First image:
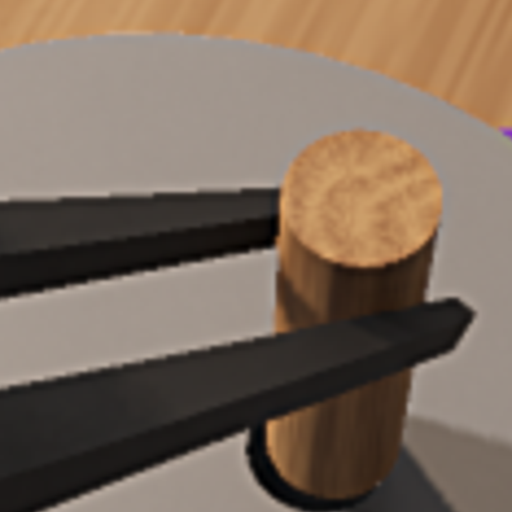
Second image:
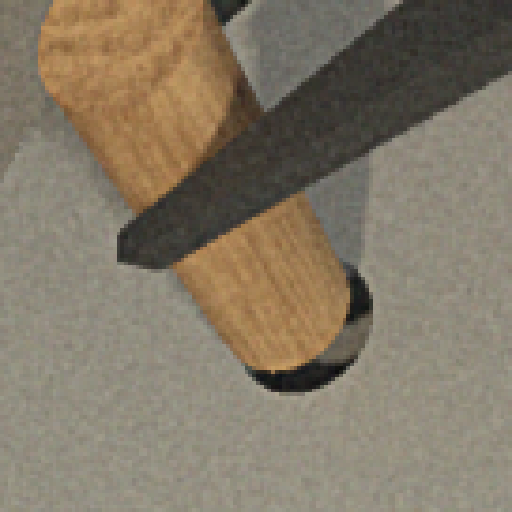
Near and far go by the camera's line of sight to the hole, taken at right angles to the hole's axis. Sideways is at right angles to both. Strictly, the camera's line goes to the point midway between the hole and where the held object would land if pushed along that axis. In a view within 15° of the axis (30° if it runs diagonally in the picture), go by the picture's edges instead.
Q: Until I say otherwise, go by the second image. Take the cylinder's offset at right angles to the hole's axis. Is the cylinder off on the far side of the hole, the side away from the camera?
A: Yes

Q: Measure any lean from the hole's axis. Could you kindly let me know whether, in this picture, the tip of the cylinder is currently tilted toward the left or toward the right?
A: The tip is tilted toward the left.

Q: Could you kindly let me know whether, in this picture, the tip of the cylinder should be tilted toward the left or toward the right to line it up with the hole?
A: The tip should be tilted toward the right.

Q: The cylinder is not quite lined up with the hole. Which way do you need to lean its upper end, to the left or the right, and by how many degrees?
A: To the left, 5°
